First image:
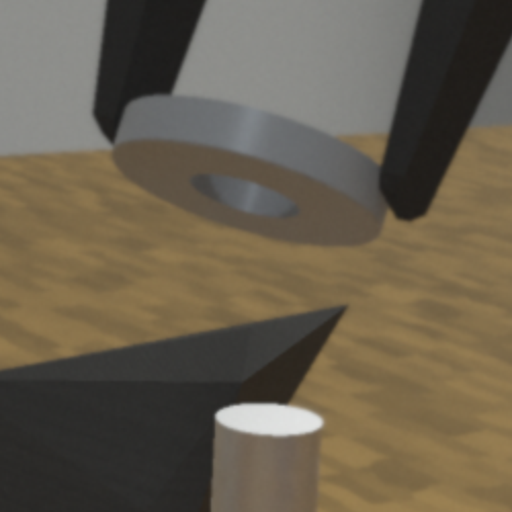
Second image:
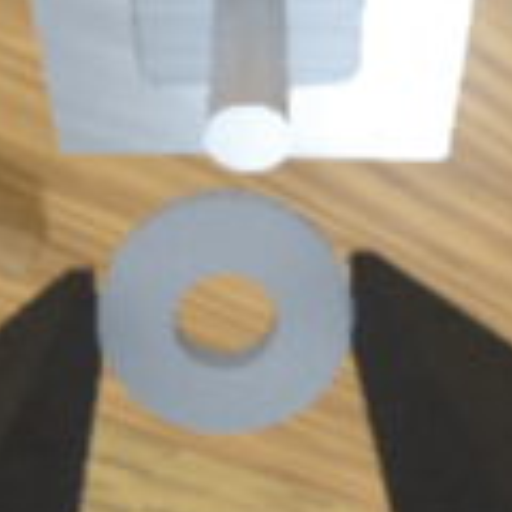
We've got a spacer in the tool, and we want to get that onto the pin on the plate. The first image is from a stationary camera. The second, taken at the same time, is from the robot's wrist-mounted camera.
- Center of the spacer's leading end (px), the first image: (244, 196)
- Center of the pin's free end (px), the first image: (269, 419)
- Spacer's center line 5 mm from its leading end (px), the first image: (254, 161)
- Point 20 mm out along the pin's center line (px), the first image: (276, 277)
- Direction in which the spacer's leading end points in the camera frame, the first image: [-0.29, 0.92, -0.27]
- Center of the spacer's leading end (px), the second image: (224, 306)
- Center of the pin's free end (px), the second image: (248, 139)
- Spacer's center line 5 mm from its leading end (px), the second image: (224, 318)
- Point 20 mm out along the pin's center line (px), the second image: (246, 223)
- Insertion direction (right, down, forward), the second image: [0.10, -0.77, 0.63]
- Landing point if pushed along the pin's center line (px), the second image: (230, 164)
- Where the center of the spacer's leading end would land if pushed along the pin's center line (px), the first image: (232, 426)

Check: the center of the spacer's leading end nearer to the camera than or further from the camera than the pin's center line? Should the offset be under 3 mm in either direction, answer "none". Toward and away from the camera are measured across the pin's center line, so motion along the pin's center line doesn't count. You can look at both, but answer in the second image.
Further

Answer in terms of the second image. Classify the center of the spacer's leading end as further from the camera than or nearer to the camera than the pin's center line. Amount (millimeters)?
Further, 6 mm

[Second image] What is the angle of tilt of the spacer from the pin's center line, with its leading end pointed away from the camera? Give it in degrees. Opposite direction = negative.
29

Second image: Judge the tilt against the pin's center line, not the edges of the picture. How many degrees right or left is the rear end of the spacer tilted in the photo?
3° right.

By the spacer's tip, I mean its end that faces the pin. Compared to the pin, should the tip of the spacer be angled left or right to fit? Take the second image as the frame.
Right.

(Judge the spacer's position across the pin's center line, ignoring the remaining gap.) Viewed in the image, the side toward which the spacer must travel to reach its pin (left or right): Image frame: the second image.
Right
